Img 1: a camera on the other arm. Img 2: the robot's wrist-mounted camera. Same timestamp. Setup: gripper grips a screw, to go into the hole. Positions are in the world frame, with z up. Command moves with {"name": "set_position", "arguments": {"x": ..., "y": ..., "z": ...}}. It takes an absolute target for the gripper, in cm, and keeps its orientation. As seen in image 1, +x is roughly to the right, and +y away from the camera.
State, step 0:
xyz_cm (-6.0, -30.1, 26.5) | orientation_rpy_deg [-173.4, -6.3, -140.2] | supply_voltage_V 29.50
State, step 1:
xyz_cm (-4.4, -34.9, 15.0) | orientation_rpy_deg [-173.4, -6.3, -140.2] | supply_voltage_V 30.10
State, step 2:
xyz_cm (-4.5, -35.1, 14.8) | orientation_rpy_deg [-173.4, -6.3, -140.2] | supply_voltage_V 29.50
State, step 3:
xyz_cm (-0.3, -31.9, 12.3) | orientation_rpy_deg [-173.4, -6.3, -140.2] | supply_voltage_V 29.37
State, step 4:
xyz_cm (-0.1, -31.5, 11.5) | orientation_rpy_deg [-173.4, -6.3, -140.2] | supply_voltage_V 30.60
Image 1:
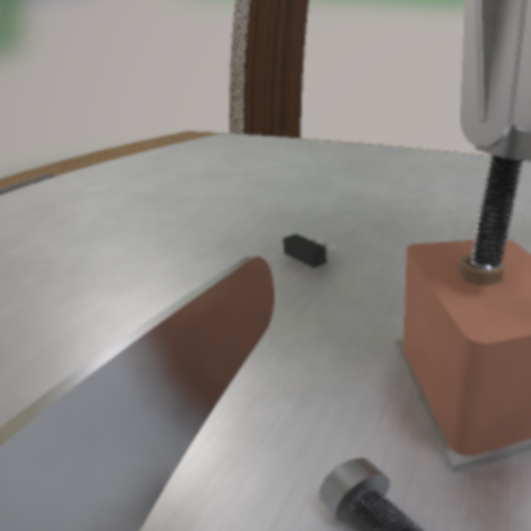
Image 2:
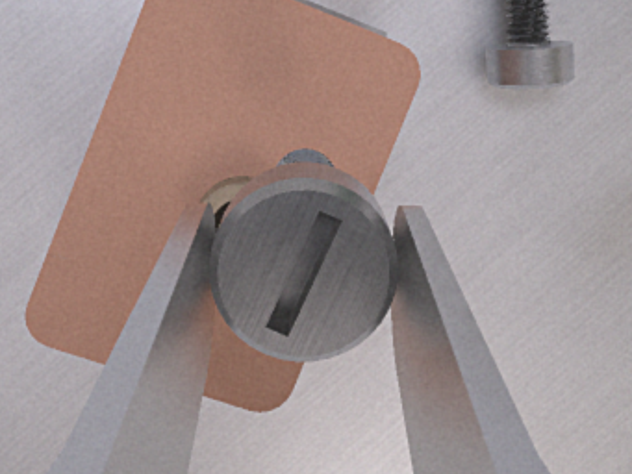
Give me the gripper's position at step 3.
(-0.3, -31.9, 12.3)
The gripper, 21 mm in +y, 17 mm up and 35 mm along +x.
{"name": "set_position", "arguments": {"x": 3.4, "y": -29.4, "z": 13.2}}
